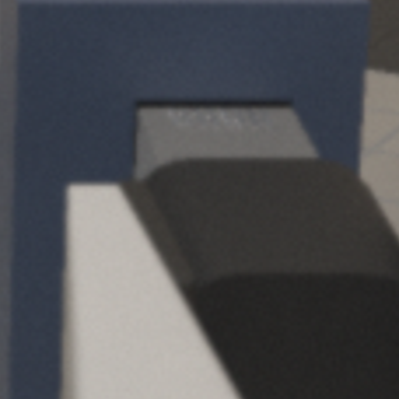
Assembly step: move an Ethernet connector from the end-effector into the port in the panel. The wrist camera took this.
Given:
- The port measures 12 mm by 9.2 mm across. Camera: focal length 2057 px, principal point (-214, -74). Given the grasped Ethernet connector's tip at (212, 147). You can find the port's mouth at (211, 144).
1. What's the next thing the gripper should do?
Tilt the Ethernet connector's back end 4° up in the image, pivoting on its tip. Then push it straight in.
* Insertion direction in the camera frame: [0.00, -0.21, 0.98]
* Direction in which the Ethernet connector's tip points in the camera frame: [0.03, -0.29, 0.96]
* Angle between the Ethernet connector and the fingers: 5°
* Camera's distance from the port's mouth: 16.2 cm
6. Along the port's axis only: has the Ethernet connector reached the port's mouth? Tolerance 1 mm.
Yes
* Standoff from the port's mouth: 0.6 mm
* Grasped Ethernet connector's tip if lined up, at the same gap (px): (213, 146)
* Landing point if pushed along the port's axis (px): (210, 144)
